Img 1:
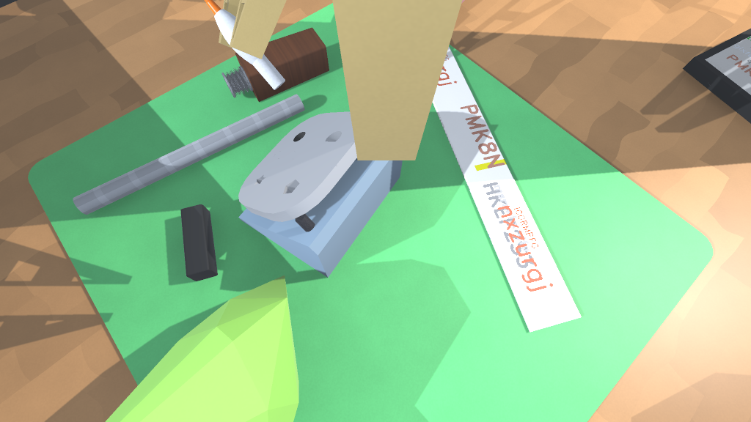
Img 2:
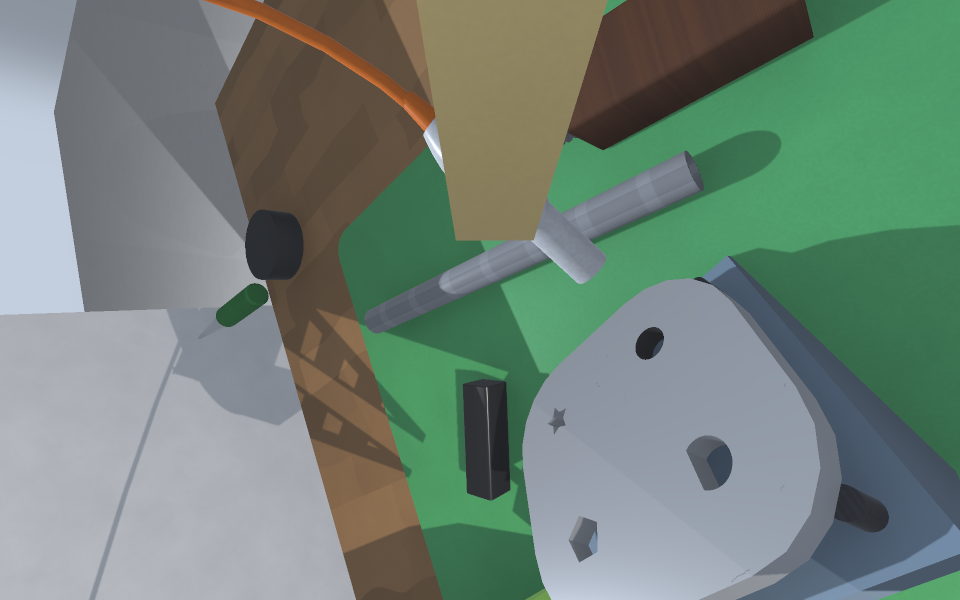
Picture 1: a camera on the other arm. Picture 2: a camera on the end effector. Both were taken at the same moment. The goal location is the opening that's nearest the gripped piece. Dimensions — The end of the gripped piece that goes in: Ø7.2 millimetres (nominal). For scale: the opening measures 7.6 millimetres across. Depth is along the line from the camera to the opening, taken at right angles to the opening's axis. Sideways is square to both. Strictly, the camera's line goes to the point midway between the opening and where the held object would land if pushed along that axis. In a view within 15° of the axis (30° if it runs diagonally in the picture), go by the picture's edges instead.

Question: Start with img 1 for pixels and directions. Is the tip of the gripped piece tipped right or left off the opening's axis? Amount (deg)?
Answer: 3° right
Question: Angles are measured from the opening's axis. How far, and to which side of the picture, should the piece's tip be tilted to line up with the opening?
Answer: 3° to the left
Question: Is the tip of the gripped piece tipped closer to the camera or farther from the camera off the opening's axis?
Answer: Closer
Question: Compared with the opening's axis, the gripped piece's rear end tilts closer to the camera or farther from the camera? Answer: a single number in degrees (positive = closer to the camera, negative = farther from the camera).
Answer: -19
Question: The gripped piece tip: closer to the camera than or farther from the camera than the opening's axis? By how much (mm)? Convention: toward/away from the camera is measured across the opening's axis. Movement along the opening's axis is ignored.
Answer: 2.4 mm farther
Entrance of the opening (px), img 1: (299, 136)
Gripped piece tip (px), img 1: (280, 85)
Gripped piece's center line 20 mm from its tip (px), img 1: (249, 49)
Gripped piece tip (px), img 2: (592, 269)
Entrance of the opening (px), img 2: (649, 343)
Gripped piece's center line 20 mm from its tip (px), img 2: (512, 196)
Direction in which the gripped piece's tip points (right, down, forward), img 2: [0.75, 0.64, 0.17]
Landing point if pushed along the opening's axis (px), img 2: (681, 322)
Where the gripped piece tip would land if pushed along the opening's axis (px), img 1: (310, 125)
